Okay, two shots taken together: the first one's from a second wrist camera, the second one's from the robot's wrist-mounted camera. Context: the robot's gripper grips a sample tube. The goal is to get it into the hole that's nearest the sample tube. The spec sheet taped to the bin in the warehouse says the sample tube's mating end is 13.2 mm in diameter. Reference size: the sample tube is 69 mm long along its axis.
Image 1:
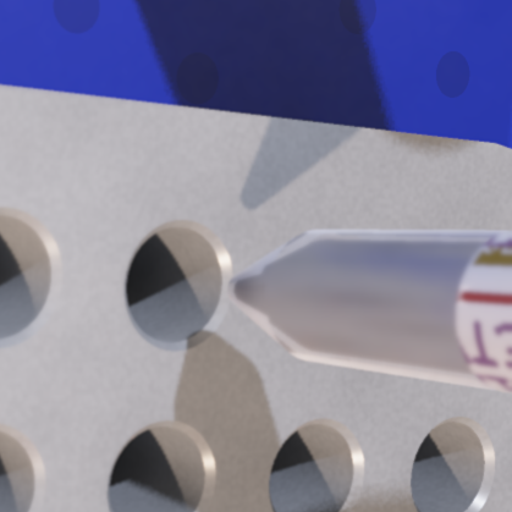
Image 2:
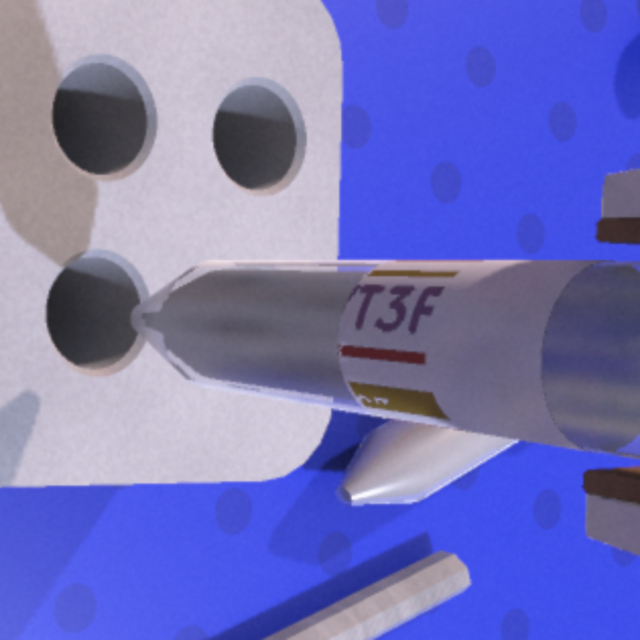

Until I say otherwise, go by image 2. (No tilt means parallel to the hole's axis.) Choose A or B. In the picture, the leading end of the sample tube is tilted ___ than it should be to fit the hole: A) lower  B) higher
B
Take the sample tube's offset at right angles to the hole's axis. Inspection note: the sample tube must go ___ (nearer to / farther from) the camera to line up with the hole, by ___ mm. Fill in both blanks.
Farther from, 1 mm
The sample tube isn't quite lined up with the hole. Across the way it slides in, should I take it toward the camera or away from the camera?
away
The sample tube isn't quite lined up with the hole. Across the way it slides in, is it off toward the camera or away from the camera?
toward
